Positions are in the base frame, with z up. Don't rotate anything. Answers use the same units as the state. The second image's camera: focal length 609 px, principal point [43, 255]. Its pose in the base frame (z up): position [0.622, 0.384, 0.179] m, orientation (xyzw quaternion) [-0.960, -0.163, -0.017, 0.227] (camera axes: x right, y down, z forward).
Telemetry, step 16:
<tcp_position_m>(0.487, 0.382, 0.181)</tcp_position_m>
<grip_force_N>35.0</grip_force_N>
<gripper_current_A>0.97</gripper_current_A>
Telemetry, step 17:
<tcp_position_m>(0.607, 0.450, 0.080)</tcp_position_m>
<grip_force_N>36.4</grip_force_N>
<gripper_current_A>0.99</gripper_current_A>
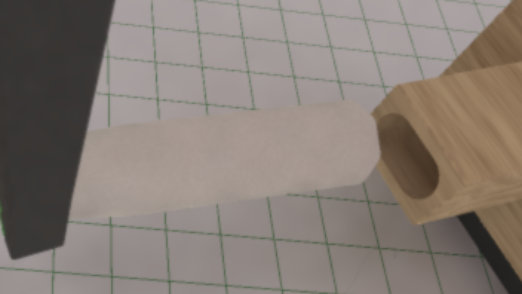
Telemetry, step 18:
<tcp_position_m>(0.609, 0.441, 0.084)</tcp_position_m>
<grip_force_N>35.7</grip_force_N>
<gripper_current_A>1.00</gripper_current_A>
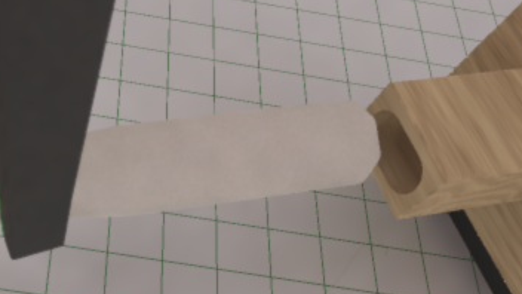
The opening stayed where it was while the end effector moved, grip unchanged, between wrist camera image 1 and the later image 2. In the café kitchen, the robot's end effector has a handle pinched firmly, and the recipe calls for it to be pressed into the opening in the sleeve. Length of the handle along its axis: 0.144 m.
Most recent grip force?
35.7 N

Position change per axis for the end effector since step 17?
(0.002, -0.009, 0.004)
